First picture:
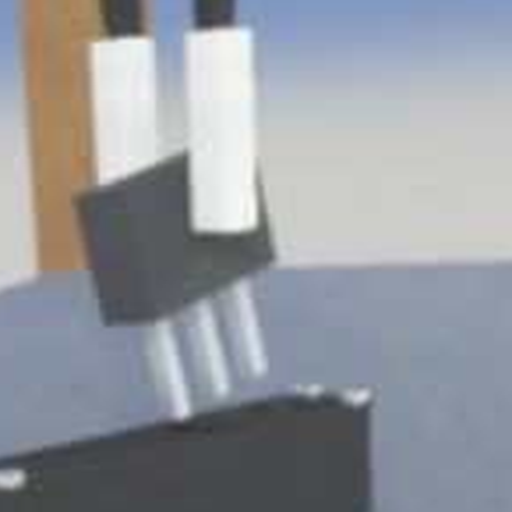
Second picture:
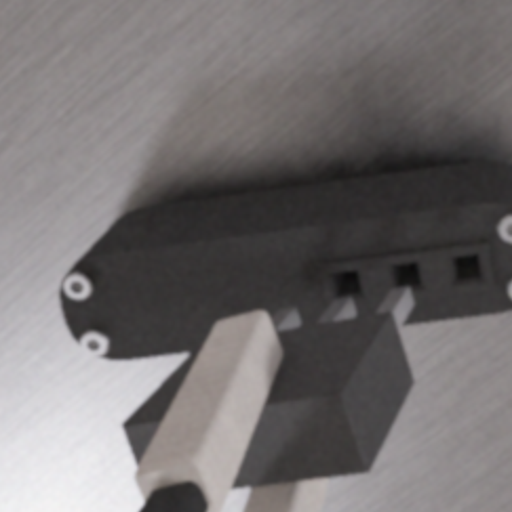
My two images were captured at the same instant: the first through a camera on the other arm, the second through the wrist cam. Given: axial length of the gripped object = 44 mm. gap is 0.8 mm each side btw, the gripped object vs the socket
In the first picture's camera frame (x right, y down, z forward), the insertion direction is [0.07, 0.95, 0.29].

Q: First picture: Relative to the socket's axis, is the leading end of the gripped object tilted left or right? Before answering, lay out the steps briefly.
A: Leading end at [216, 394]
30 mm back along its center line: [180, 240]
If it were straight, that would be at [210, 234]
The difference has a component of 29.5 px left
At about 5.39 px/mm, that's 29.5 / 5.39 = 5.5 mm
Its rear end leans asin(5.5 / 30) = 11° that way, so its leading end points right
Answer: right
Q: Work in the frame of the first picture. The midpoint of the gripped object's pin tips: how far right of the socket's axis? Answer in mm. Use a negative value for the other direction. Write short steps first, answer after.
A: Leading end at [216, 394], socket at [254, 410]
Gap along the axis ≈ 5.1 mm
Pushed straight in, it lands at [217, 421]
Its miss has a component of 37.1 px left
Scale that way ≈ 5.14 px/mm
Offset = 37.1 / 5.14 = 7.2 mm
Answer: -7.2
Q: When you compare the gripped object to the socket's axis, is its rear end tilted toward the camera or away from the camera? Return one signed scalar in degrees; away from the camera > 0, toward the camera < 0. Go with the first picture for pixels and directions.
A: -5
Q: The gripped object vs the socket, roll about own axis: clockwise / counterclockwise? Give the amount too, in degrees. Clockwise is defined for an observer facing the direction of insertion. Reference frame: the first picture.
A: counterclockwise, 8 deg
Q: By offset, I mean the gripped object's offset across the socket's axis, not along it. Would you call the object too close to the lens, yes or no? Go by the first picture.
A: Yes
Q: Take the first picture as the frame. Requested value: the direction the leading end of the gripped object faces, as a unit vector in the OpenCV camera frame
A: [0.25, 0.91, 0.34]
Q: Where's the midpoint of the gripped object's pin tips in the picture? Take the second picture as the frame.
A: [345, 306]
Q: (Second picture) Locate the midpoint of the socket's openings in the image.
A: [406, 276]
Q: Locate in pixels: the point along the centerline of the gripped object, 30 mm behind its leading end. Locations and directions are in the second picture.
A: [280, 395]
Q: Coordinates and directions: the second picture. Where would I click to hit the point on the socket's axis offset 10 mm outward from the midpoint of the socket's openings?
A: [401, 303]
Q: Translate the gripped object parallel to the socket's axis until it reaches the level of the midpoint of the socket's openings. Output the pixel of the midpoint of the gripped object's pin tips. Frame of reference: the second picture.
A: [349, 293]
